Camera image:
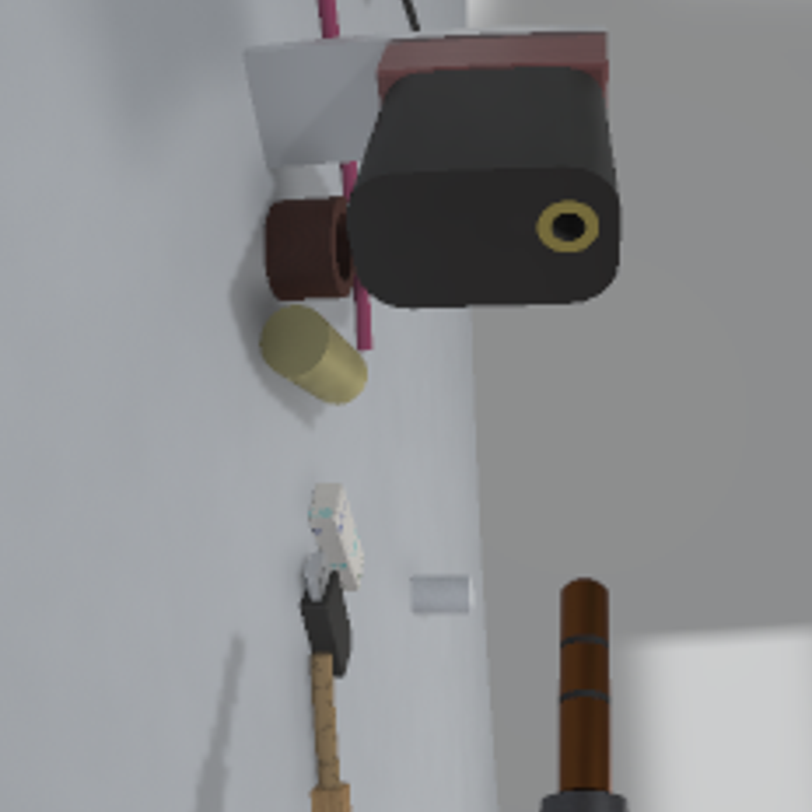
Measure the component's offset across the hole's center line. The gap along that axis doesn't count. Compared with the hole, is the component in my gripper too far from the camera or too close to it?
It's too far from the camera.
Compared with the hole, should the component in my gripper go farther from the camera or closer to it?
It should go closer to the camera.
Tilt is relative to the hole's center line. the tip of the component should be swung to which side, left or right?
left
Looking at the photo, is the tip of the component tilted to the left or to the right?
To the right.
